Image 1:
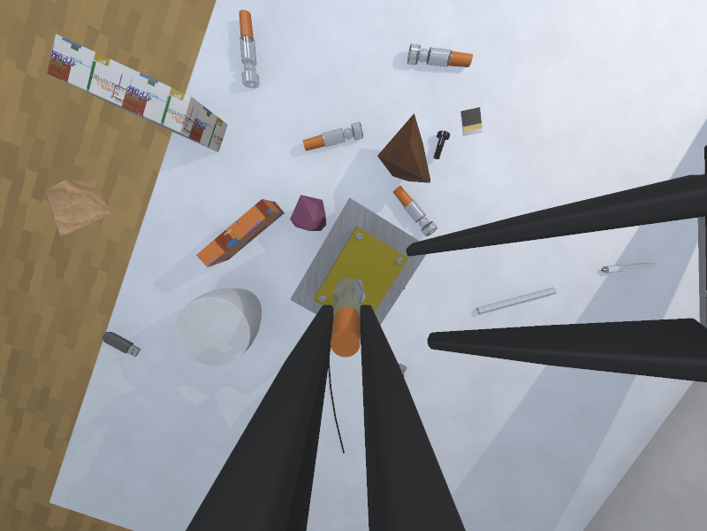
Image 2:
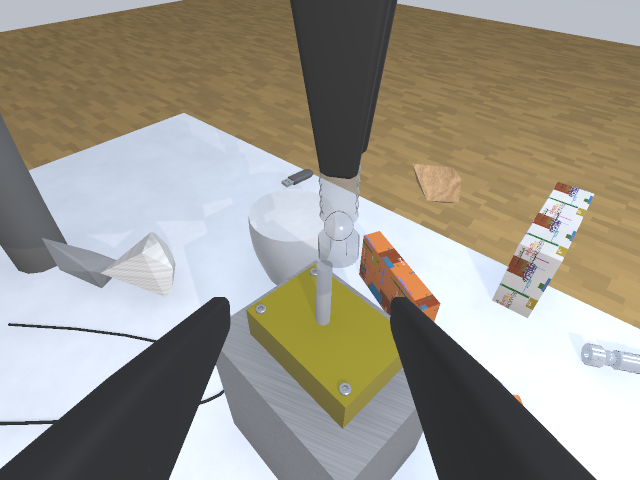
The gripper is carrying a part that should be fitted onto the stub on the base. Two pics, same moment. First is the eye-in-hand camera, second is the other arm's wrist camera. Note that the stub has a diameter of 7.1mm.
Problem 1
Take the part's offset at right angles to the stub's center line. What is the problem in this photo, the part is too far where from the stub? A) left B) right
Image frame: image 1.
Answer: A
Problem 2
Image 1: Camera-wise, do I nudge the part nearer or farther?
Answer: farther
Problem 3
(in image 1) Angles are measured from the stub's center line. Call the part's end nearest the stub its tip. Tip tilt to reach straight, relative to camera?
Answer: 2.3° away from the camera.
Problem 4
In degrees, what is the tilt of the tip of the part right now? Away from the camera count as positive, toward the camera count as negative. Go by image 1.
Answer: -2.3°
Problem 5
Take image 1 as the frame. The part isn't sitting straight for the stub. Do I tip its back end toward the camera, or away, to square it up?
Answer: Toward
